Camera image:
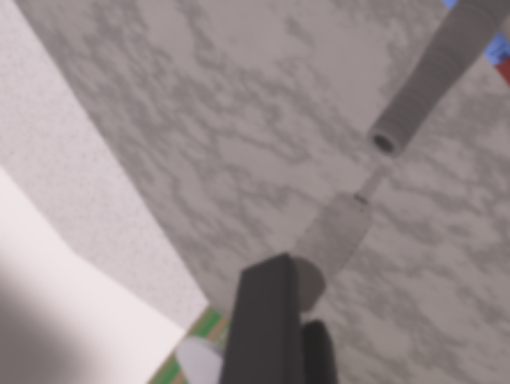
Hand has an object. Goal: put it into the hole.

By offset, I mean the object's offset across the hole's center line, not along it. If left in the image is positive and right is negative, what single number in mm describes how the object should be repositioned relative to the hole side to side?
+4.2 mm

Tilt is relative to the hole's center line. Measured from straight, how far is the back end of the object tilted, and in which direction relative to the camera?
20°, toward the camera

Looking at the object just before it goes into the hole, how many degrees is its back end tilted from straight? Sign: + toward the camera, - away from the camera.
+20°

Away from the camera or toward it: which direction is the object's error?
Away from the camera.

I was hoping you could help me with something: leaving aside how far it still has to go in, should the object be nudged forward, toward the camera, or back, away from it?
forward
